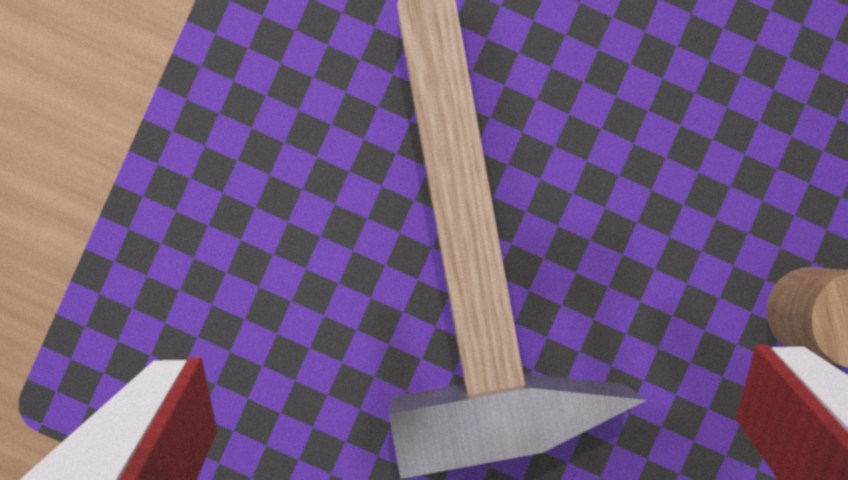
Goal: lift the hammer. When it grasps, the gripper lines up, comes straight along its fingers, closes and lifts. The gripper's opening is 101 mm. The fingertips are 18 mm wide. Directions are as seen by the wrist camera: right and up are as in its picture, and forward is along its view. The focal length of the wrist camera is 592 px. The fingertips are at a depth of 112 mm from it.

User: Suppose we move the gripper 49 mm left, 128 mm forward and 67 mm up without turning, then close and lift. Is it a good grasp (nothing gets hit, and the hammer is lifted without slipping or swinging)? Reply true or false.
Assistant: false

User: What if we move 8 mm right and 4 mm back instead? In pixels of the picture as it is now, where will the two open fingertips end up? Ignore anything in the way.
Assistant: [246, 399] and [796, 387]

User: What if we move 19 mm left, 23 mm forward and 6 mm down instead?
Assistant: [161, 393] and [604, 383]

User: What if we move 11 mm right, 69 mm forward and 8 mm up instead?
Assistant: [328, 307] and [658, 300]

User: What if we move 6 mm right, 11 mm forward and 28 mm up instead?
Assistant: [258, 245] and [744, 236]

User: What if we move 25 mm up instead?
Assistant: [211, 259] and [743, 248]

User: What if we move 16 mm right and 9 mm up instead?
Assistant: [294, 344] and [826, 332]
